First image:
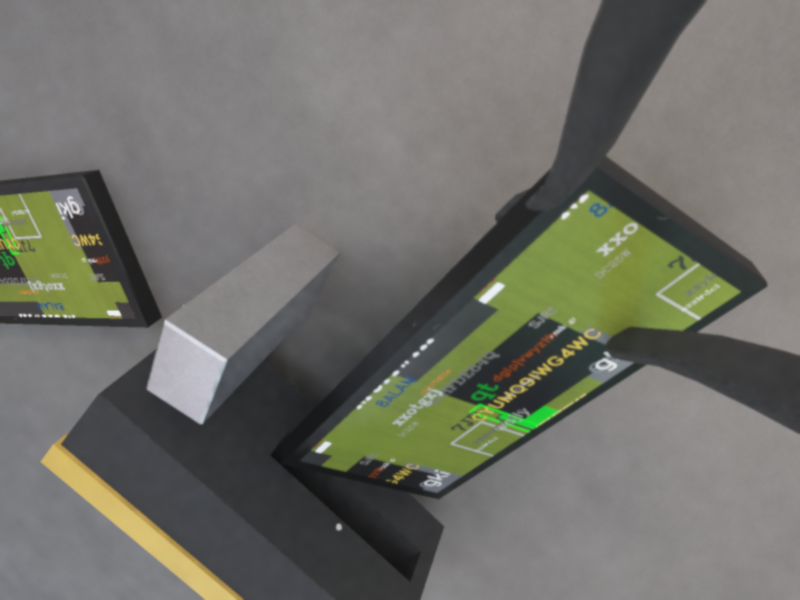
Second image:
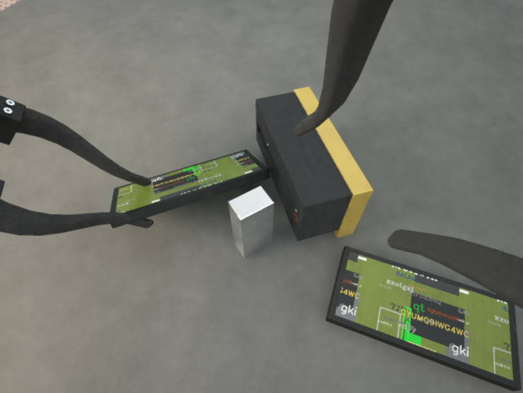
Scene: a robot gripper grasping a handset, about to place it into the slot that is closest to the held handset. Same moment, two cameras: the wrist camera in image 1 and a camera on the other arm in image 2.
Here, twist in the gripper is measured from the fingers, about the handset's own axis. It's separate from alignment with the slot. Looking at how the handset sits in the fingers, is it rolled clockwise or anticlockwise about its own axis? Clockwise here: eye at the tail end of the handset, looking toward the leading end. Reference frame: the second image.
Anticlockwise
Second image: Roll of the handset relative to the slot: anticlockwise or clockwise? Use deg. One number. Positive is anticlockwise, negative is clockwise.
28
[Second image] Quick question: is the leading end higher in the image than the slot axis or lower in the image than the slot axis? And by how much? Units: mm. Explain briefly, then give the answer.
Leading end at (257, 162), slot at (267, 151)
Gap along the axis ≈ 11.1 mm
Pushed straight in, it lands at (269, 159)
Its miss has a component of 8.4 px toward the bottom of the picture
Scale that way ≈ 1.11 px/mm
Offset = 8.4 / 1.11 = 7.6 mm
So: 7.6 mm lower
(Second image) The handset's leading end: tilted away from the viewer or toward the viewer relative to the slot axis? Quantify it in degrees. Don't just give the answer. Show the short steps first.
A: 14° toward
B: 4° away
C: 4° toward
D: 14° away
If it were straight, the handset would be seen about 80° from end-on
It's seen about 76° from end-on
Its tail end leans 80 - 76 = 4° toward the viewer, so its leading end points away from the viewer
So: B
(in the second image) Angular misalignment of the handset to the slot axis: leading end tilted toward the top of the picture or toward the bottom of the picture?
Up
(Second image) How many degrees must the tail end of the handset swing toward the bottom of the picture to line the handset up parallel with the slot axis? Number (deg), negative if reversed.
-4
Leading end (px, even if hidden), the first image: (364, 472)
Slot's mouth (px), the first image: (349, 505)
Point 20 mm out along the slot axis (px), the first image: (385, 486)
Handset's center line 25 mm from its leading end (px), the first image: (406, 439)
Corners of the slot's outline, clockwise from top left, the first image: (289, 429), (421, 551), (410, 582), (269, 455)
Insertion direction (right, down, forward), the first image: [-0.64, 0.53, 0.55]
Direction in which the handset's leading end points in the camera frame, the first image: [-0.58, 0.60, 0.56]
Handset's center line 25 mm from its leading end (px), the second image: (231, 170)
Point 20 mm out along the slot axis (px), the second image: (246, 156)
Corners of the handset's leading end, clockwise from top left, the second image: (247, 149), (268, 169), (269, 177), (248, 156)
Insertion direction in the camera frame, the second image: [0.96, -0.23, 0.16]
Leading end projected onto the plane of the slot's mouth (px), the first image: (346, 483)
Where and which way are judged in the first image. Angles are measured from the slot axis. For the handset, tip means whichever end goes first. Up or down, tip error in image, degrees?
Down 5°
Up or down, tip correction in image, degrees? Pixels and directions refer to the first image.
Up 5°
